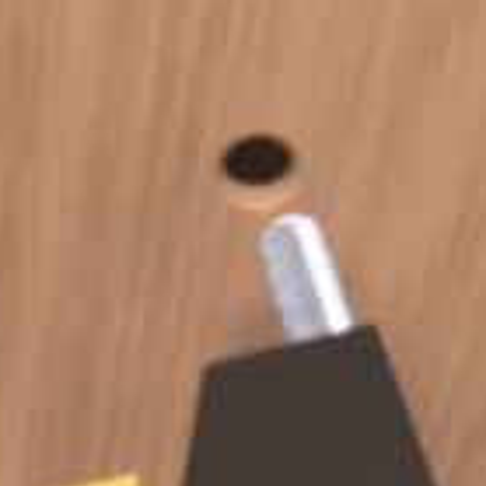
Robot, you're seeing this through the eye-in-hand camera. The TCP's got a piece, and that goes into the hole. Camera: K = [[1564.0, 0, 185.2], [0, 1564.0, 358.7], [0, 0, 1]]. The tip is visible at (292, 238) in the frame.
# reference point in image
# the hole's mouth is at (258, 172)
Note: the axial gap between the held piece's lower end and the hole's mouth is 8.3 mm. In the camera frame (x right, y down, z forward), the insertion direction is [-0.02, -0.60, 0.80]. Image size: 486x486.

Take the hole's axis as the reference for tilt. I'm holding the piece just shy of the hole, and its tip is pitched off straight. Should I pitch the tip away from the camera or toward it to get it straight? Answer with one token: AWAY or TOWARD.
AWAY
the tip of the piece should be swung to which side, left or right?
right
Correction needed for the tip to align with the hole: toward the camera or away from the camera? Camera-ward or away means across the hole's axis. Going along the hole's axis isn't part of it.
toward
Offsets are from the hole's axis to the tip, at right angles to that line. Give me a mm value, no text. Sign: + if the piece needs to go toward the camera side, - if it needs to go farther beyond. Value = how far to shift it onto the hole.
2.7
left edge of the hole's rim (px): (222, 177)
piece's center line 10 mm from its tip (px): (313, 310)
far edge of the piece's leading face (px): (294, 262)
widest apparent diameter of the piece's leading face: 63 px
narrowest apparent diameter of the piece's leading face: 46 px
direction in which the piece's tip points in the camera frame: [-0.14, -0.69, 0.71]
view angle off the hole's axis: 30°
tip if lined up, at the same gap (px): (263, 217)
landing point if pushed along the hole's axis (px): (285, 193)
